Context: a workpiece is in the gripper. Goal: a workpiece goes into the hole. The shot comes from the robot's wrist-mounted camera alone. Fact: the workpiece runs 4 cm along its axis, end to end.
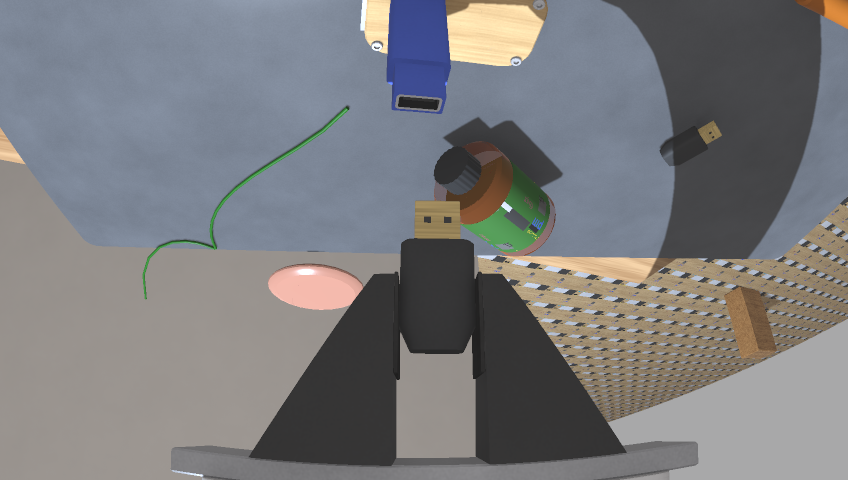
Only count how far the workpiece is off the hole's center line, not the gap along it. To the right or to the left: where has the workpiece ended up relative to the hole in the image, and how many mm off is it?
To the right, 5 mm

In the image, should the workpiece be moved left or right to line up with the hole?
Left

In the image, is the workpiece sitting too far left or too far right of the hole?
Right

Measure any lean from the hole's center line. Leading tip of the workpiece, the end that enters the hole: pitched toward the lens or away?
Toward the lens

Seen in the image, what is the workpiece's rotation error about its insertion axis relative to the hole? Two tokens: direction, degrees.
anticlockwise 7.9

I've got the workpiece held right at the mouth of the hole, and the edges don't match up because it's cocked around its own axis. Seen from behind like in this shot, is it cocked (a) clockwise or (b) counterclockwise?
b

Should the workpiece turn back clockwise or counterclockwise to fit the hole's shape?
clockwise

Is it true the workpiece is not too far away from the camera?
No

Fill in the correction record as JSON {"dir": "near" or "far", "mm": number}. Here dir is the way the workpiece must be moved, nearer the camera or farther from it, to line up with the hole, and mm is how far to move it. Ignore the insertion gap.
{"dir": "near", "mm": 2}

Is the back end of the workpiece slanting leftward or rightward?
It slants leftward.

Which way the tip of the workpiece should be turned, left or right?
It should be turned to the left.
